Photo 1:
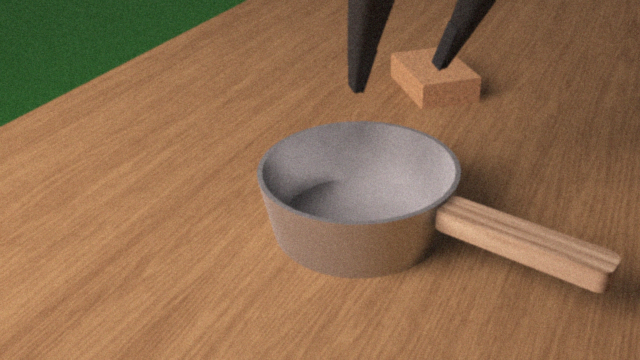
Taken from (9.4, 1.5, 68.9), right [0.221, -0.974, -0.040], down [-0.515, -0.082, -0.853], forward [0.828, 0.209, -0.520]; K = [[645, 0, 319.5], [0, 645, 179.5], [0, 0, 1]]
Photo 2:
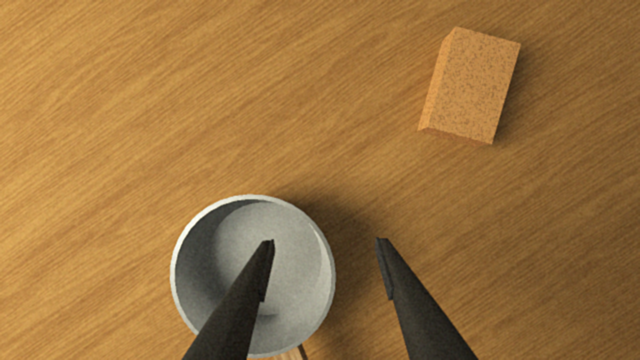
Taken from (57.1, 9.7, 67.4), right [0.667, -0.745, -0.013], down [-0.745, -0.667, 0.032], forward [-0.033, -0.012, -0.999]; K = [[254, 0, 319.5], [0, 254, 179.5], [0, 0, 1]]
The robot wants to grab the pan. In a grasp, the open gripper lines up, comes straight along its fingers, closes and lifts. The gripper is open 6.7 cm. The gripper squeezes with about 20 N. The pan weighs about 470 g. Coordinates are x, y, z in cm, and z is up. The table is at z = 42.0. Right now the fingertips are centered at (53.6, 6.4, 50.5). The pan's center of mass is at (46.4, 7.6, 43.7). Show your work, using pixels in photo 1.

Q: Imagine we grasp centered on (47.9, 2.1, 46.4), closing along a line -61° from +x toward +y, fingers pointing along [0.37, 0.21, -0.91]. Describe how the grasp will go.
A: Open fingertips: (405, 178) and (495, 160)
Their height above the table: 4.4 cm
Way in: clear.
The fingers overlap it by 0.6 cm from their tips.
Width at the pads: 0.7 cm
Once gripped, the pads press on it about 10° from head-on.
Weight: about 470 g
Center of mass: (366, 207)
That's more twist than the pads can resist.
Answer: It swings in the fingers, since they grip too far from its center of mass.
